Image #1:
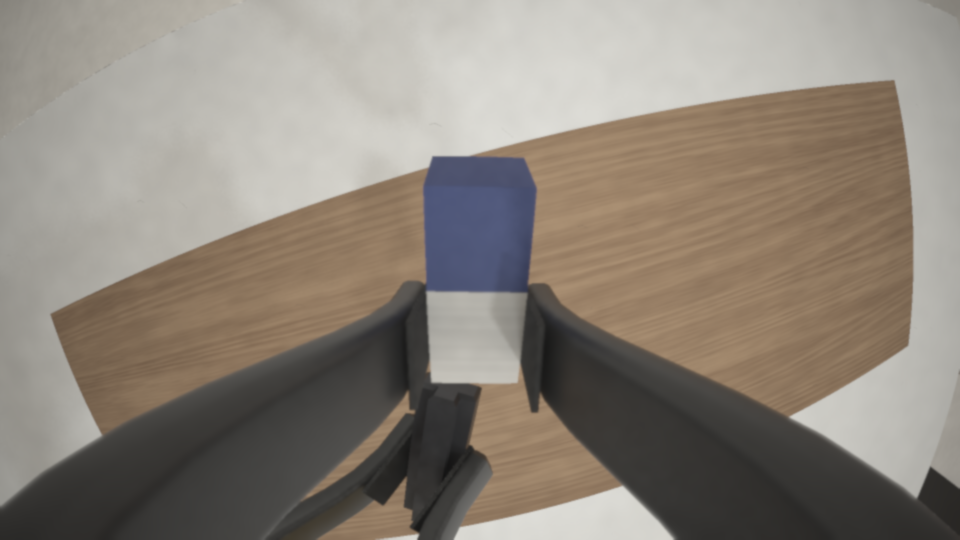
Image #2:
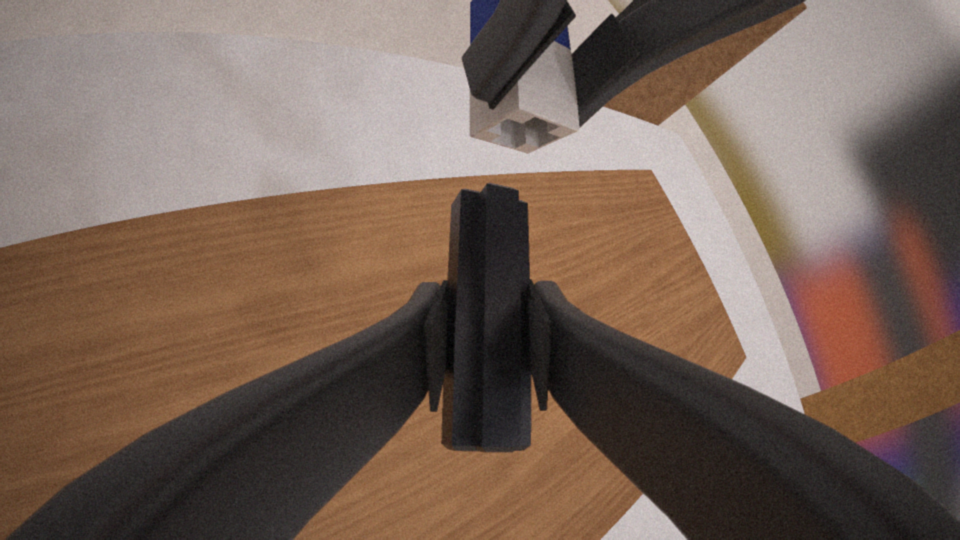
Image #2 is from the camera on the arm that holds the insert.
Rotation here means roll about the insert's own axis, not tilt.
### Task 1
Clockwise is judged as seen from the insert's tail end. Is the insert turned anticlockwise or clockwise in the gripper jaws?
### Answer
Clockwise
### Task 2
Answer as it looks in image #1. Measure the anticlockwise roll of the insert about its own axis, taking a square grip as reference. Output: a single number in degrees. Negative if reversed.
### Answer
21.2
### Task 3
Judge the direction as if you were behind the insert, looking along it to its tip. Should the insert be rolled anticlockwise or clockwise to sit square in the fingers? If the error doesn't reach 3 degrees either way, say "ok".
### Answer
Anticlockwise
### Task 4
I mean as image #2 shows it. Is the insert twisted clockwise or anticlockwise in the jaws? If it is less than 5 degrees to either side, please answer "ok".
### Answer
Clockwise
